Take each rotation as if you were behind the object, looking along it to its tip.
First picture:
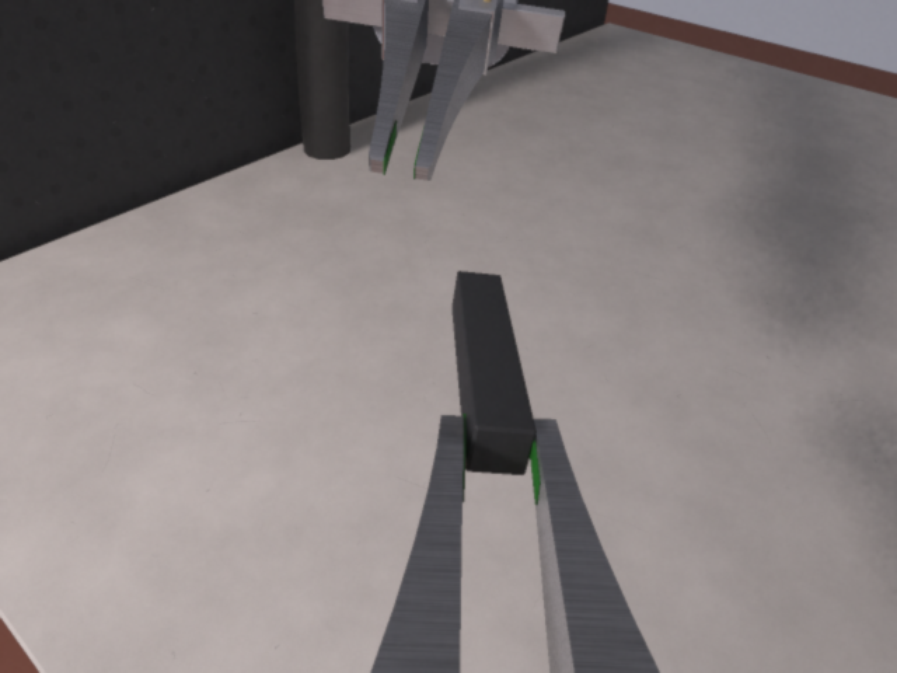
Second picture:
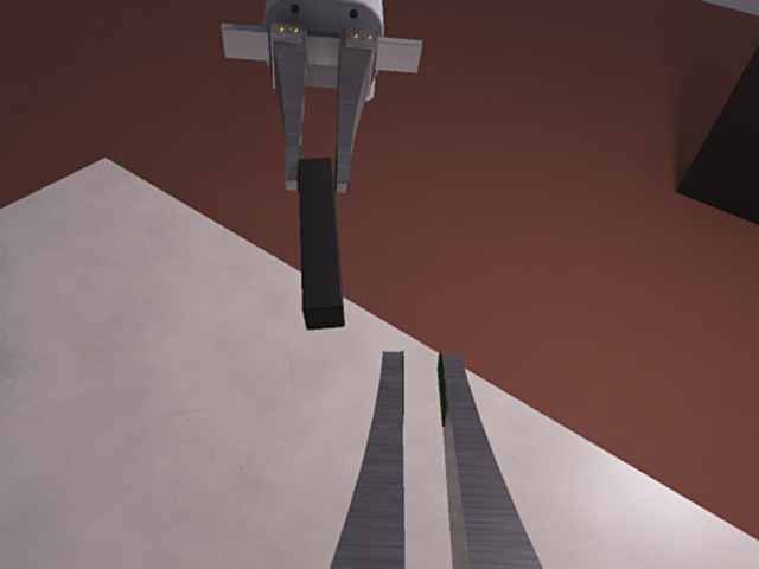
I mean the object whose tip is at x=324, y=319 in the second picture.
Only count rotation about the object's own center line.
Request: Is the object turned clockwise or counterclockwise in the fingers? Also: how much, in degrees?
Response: Clockwise, 6°
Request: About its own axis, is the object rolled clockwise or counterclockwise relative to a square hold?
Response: Clockwise
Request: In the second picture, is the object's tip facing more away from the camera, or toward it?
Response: Toward
